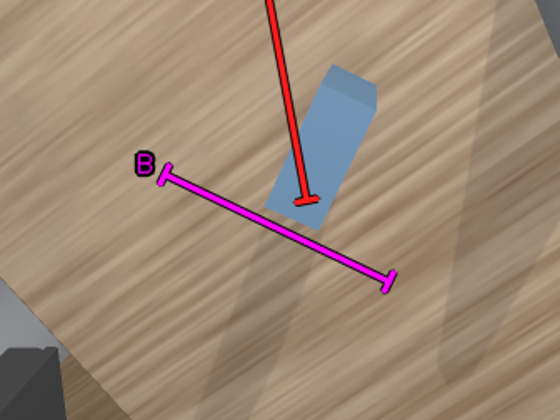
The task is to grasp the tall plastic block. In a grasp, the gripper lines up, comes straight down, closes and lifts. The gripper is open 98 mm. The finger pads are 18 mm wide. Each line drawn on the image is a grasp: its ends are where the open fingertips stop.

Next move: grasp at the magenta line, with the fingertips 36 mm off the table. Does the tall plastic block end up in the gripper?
No
